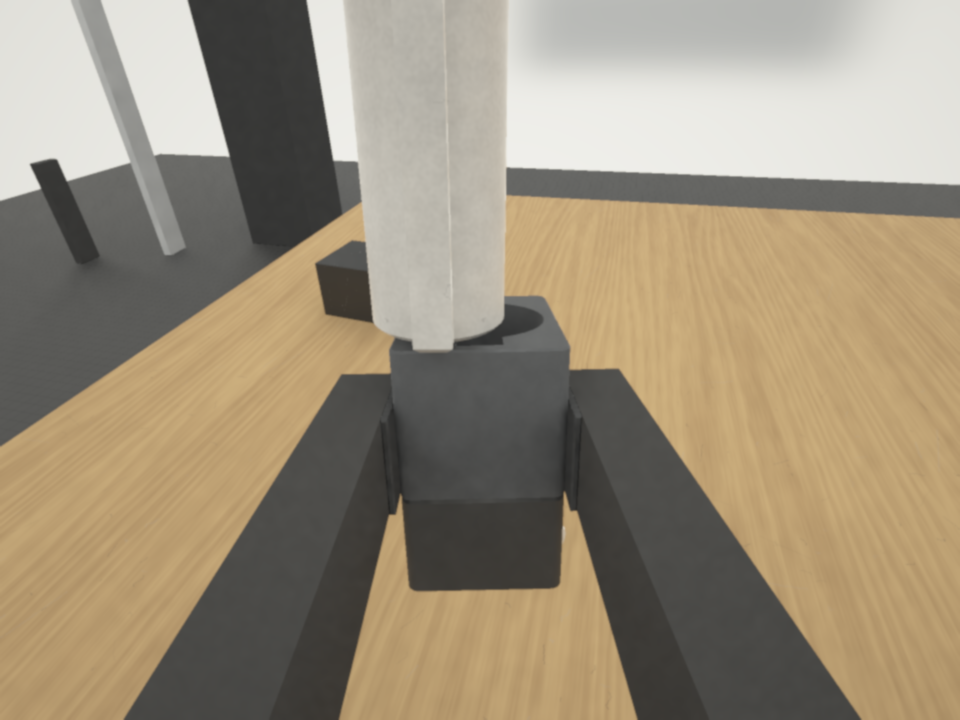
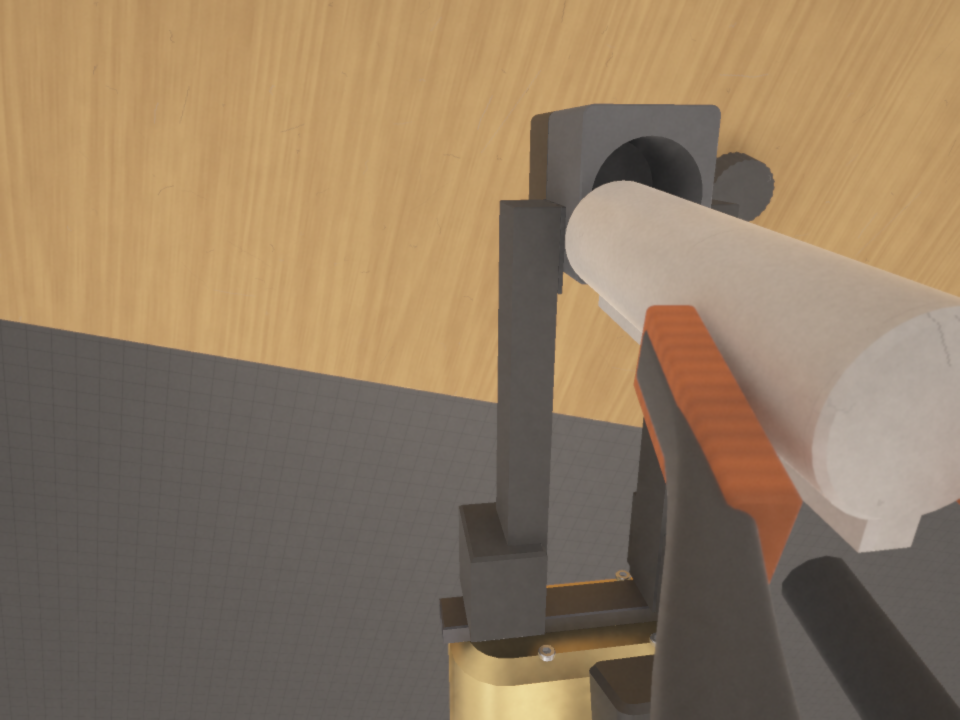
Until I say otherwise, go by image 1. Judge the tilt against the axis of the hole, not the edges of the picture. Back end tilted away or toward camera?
toward

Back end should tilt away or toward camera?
away

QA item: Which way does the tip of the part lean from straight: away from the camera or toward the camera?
The tip leans 5° away from the camera.

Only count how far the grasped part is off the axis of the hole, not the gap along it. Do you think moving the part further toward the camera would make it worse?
Yes

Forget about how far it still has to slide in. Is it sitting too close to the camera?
Yes

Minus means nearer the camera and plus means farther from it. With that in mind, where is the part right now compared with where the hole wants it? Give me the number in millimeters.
-7.7 mm

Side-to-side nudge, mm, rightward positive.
7.6 mm
